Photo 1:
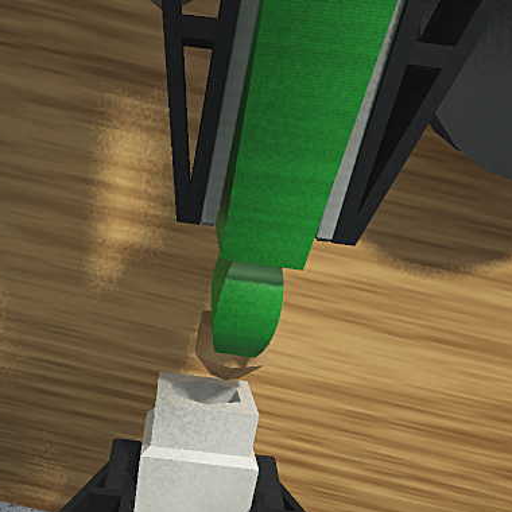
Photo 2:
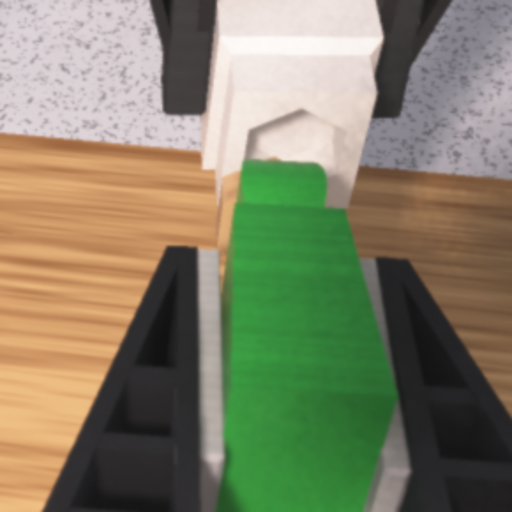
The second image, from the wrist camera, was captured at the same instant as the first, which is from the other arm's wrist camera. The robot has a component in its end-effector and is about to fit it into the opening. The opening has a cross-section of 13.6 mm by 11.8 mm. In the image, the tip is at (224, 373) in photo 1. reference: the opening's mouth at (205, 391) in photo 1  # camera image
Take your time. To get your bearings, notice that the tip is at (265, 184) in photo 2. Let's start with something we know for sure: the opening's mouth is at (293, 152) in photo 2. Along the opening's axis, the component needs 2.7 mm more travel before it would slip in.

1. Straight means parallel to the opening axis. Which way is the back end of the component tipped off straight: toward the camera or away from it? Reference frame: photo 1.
The back end is tipped toward the camera.
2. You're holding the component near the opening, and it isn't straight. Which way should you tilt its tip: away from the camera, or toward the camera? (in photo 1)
toward
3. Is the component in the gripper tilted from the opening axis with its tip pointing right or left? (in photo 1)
Left
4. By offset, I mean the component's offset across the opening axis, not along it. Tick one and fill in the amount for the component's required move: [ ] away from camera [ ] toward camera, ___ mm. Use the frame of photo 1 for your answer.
Toward camera, 3 mm
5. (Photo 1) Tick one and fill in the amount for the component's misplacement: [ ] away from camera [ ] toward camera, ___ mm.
Away from camera, 3 mm
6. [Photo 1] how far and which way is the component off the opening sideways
3 mm right
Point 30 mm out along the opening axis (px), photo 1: (236, 200)
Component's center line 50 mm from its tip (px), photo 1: (309, 10)
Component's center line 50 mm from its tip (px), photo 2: (286, 479)
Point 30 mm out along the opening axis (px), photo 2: (314, 331)
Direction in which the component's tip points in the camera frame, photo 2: [0.14, -0.68, 0.72]
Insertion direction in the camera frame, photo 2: [0.10, -0.76, 0.64]
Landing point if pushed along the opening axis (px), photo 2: (264, 169)
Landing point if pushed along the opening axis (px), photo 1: (221, 388)
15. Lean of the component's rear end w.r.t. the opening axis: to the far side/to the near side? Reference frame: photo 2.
Near side
